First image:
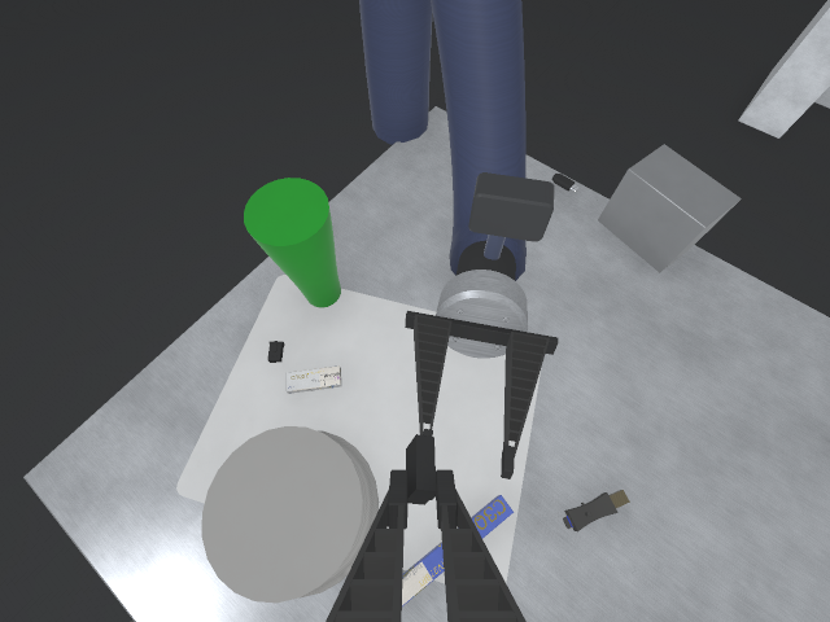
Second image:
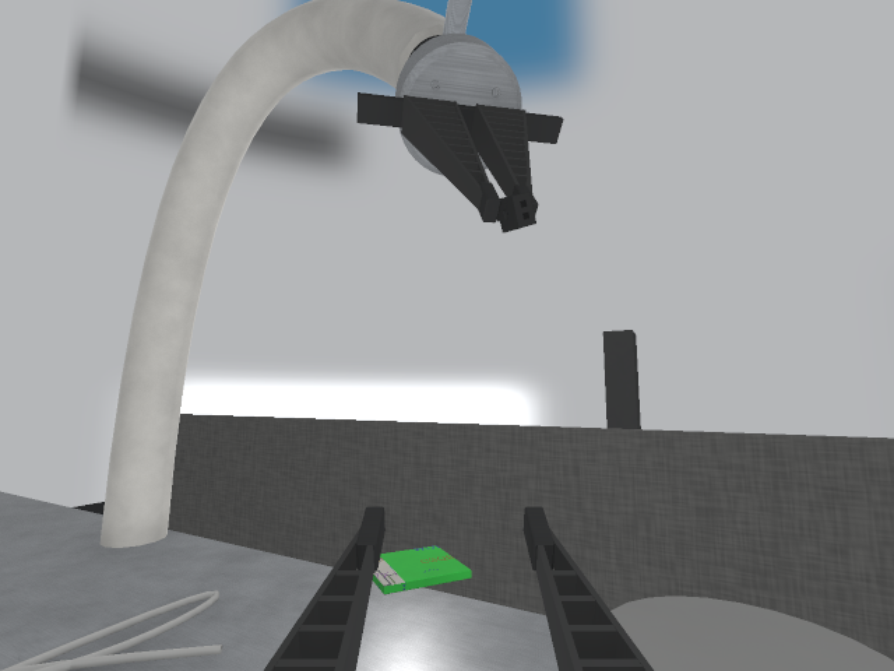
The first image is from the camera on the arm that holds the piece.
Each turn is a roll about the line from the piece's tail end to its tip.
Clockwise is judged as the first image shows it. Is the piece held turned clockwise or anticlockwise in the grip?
clockwise

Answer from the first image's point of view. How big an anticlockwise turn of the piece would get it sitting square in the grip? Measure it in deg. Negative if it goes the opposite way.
18

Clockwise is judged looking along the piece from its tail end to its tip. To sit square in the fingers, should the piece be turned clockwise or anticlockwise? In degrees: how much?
18° anticlockwise
